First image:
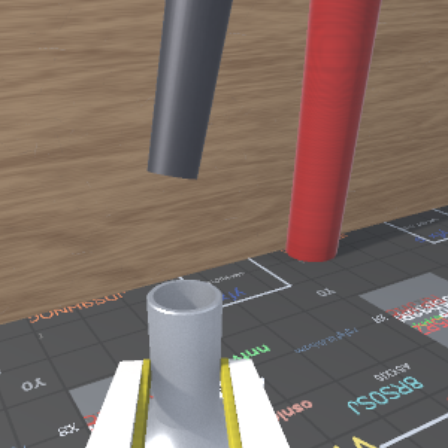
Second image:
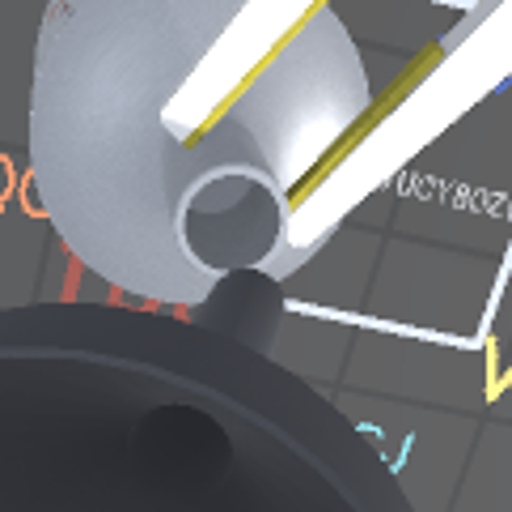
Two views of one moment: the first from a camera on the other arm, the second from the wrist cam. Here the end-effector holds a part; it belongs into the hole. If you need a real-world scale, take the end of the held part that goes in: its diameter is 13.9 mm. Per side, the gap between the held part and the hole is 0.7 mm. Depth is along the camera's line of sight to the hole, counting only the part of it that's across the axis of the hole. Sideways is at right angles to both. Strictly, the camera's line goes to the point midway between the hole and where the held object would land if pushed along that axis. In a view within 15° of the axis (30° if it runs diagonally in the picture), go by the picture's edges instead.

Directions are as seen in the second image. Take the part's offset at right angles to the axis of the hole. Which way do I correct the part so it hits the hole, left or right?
right
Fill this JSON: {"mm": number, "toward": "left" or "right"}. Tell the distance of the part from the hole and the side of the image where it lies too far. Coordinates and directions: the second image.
{"mm": 2.1, "toward": "left"}
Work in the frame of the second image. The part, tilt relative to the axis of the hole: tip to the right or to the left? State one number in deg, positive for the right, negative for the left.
15
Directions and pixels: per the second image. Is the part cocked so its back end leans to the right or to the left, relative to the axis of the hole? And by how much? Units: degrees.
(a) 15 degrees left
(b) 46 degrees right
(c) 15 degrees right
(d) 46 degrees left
a
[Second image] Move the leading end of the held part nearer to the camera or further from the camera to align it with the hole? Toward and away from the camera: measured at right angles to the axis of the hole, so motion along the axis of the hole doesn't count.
Nearer
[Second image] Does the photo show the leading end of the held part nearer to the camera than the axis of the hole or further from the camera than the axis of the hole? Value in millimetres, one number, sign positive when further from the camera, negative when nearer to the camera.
3.6
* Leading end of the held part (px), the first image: [172, 175]
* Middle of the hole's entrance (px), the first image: [184, 295]
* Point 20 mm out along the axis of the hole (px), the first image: [183, 214]
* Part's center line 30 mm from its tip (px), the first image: [196, 14]
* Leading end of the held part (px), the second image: [247, 306]
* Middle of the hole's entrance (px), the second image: [232, 223]
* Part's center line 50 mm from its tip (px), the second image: [178, 456]
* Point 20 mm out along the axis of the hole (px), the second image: [246, 261]
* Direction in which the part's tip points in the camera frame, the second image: [0.25, -0.48, 0.84]
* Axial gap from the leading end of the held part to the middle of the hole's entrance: 27.6 mm
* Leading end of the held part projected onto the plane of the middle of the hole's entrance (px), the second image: [227, 249]
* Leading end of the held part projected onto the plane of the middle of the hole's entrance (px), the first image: [175, 288]
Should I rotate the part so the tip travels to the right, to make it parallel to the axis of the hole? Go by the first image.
Yes
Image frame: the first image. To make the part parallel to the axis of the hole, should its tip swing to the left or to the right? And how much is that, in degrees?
Right, 11 degrees
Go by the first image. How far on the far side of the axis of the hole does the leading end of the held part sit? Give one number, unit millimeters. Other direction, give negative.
3.5
